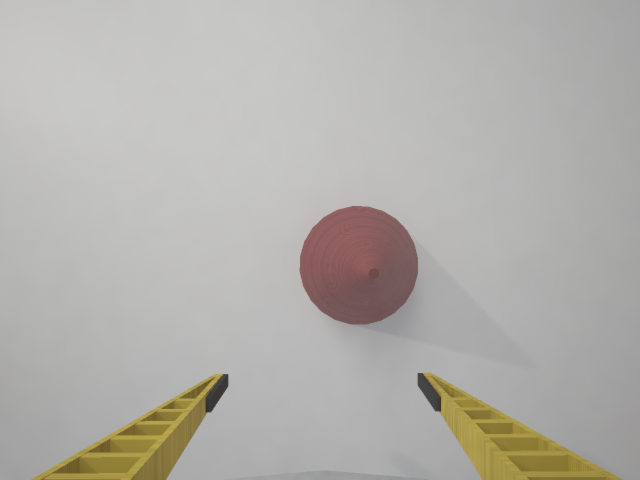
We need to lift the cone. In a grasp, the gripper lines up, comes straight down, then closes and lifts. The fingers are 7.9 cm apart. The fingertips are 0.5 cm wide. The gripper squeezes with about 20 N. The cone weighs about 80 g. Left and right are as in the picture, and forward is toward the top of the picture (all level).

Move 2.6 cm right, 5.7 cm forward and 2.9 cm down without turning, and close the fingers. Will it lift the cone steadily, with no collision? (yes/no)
no
